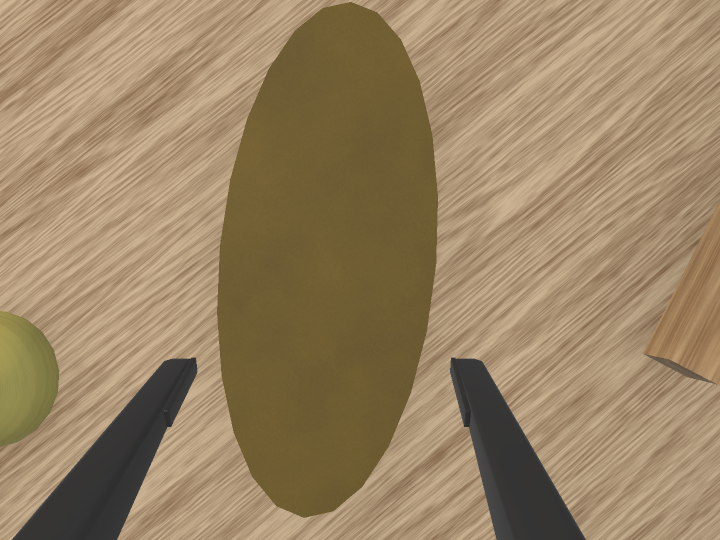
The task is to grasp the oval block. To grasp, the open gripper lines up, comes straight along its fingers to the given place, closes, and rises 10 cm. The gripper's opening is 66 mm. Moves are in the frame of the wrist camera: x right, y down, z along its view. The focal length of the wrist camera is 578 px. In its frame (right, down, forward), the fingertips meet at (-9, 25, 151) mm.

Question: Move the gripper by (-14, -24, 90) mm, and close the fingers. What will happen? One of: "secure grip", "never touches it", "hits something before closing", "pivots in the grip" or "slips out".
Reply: hits something before closing

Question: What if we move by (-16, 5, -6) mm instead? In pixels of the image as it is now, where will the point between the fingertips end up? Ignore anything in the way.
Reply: (256, 387)

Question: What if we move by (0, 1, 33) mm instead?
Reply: (330, 350)
